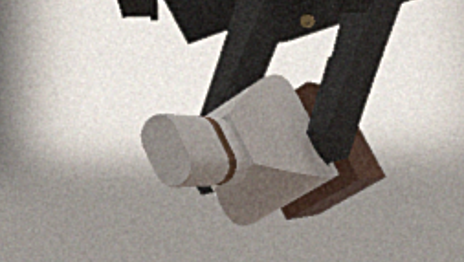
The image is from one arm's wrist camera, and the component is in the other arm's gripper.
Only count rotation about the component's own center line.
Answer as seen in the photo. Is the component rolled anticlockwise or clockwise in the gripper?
Anticlockwise
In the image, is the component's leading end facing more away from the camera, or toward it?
Toward
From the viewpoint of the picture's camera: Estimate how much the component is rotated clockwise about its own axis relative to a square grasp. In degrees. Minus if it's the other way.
-15
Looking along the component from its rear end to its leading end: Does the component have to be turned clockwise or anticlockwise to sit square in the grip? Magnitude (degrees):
15° anticlockwise
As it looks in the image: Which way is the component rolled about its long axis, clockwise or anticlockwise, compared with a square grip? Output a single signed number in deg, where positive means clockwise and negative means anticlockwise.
-15
